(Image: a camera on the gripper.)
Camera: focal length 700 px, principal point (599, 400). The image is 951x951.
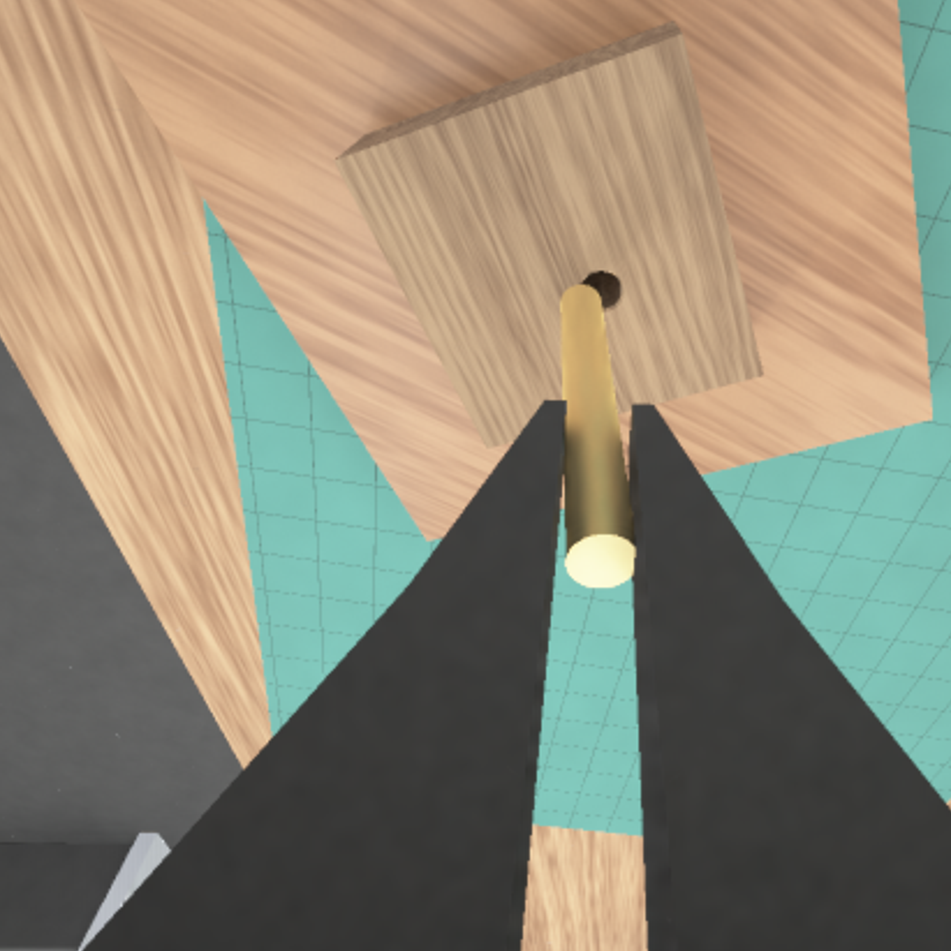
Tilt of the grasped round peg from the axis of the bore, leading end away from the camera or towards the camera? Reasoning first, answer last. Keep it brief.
If it were straight, the grasped round peg would be seen about 26° from end-on
It's seen about 24° from end-on
Its rear end leans 26 - 24 = 2° towards the camera, so its leading end points away from the camera
Answer: Away
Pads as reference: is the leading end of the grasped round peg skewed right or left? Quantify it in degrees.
Left, 4°
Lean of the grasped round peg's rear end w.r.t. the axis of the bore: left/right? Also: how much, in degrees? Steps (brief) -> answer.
Leading end at (581, 303)
50 mm back along its center line: (590, 420)
If it were straight, that would be at (571, 431)
The difference has a component of 19.1 px right
At about 5.74 px/mm, that's 19.1 / 5.74 = 3.3 mm
Its rear end leans asin(3.3 / 50) = 4° that way, so its leading end points left
Answer: Right, 4°
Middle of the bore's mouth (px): (601, 291)
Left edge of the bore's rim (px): (580, 290)
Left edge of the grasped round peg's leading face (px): (560, 303)
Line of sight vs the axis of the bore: 25°
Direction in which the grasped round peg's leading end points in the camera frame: [-0.06, -0.52, 0.85]
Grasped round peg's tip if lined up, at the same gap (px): (600, 304)
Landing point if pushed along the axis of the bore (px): (582, 291)
